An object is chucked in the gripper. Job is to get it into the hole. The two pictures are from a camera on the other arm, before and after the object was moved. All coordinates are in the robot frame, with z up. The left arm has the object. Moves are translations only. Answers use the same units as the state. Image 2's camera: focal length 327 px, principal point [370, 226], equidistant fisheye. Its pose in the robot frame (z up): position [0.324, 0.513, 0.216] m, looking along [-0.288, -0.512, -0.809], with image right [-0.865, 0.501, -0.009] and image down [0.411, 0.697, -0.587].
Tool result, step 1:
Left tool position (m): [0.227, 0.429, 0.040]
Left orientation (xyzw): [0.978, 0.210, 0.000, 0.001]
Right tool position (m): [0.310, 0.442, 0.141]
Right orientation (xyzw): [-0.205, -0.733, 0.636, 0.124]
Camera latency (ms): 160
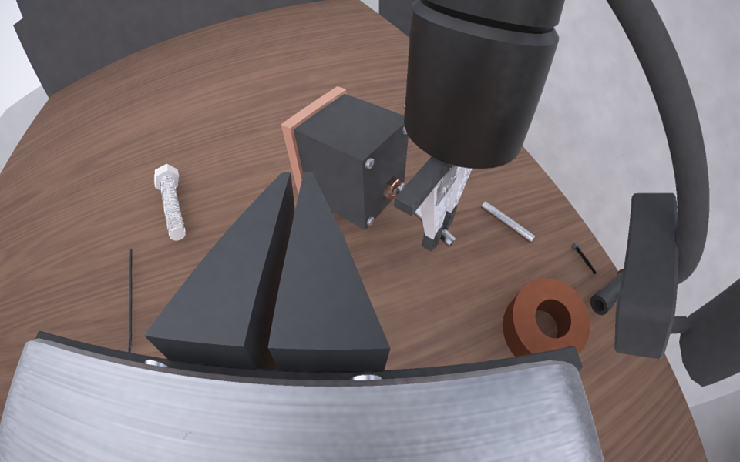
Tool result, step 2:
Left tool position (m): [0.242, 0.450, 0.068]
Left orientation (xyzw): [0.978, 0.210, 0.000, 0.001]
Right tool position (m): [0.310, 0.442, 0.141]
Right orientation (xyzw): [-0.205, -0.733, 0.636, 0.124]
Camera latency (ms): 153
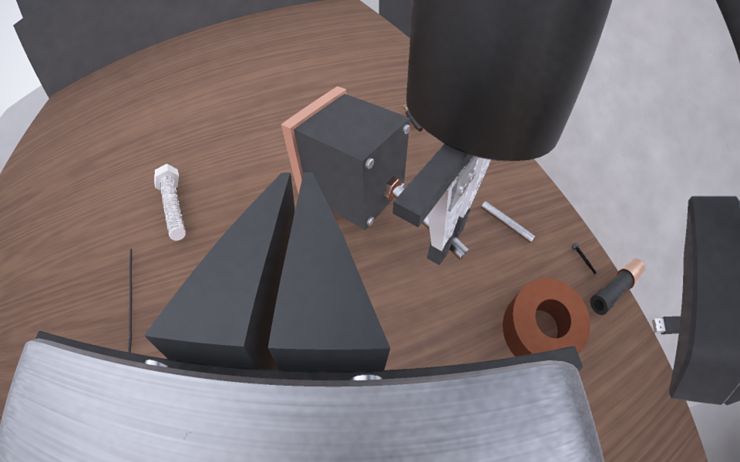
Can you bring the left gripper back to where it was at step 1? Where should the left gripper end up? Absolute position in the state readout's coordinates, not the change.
[0.227, 0.429, 0.040]

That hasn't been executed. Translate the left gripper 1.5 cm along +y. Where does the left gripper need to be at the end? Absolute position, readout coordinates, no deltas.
[0.242, 0.465, 0.068]
